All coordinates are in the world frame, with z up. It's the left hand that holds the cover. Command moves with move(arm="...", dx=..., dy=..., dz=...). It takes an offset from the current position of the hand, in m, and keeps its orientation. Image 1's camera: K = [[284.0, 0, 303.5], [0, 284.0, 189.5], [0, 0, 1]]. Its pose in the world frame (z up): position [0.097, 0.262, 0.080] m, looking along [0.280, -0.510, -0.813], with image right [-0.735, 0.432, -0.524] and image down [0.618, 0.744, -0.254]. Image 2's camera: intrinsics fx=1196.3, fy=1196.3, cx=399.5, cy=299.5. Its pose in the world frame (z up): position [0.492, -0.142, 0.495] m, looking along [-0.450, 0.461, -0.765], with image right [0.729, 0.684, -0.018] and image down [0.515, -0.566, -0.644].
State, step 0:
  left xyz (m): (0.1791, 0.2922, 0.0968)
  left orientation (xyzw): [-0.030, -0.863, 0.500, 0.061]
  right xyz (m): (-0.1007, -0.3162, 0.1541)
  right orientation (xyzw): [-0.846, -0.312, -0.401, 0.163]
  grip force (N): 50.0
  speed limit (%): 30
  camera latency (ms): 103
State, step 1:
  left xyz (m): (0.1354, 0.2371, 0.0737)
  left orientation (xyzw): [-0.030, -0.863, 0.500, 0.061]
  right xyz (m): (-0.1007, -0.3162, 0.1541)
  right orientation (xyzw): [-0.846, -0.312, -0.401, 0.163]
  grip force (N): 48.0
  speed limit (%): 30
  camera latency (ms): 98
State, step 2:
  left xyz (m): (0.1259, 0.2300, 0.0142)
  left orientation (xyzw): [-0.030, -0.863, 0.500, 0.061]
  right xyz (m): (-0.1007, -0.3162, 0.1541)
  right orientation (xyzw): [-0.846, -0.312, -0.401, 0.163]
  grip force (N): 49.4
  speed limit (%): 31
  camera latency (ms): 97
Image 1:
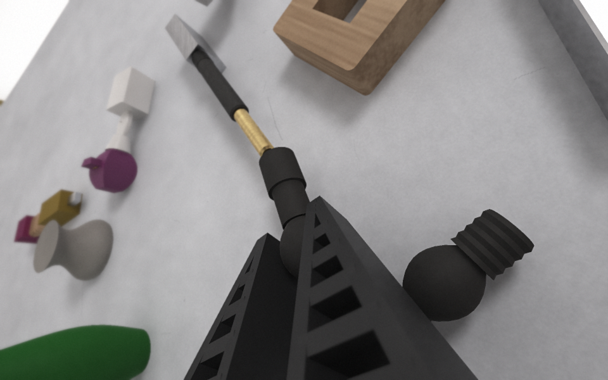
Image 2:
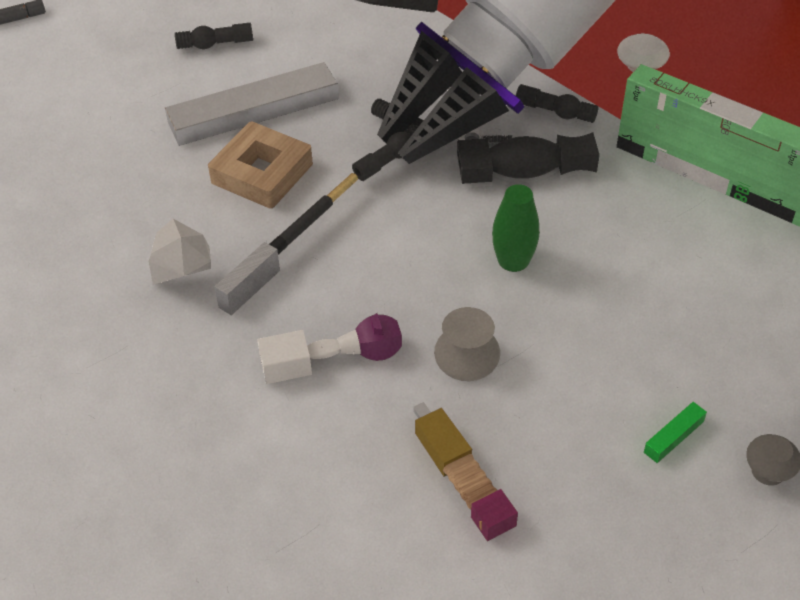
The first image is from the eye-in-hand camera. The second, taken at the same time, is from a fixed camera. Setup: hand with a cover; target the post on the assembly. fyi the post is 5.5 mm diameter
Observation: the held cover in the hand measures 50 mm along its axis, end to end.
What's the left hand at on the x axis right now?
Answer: 0.1259 m
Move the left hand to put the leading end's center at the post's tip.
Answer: move(arm="left", dx=0.0014, dy=-0.0038, dz=0.0008)
